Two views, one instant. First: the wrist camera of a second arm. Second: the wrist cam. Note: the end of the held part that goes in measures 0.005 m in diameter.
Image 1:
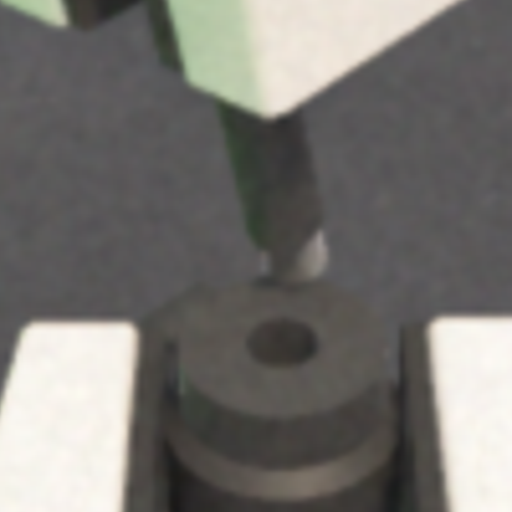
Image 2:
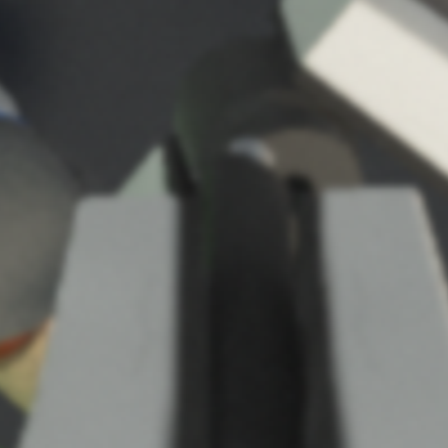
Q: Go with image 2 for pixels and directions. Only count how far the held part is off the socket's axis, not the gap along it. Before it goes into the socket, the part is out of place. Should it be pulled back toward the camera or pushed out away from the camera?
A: Pushed out
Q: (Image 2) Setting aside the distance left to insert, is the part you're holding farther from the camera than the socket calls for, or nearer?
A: Nearer
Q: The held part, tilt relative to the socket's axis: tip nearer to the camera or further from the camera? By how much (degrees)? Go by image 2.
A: Nearer, 1.3°
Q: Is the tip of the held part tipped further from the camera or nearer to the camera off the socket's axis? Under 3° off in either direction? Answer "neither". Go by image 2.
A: neither
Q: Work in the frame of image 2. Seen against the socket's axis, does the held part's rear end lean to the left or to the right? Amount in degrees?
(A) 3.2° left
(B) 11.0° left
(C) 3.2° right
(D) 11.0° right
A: B
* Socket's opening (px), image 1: (283,343)
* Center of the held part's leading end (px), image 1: (296,266)
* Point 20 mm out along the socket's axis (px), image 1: (280,133)
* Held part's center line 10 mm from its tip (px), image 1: (272,162)
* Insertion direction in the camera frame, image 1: [-0.01, 0.73, 0.68]
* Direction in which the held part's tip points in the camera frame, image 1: [0.17, 0.77, 0.62]
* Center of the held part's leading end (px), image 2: (247,158)
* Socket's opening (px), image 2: (291,195)
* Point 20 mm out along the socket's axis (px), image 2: (332,289)
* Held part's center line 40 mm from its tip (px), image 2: (255,398)
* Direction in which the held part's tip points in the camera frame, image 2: [-0.04, -0.60, 0.80]
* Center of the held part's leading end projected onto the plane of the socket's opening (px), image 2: (245,153)
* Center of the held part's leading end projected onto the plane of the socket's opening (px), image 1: (296,277)
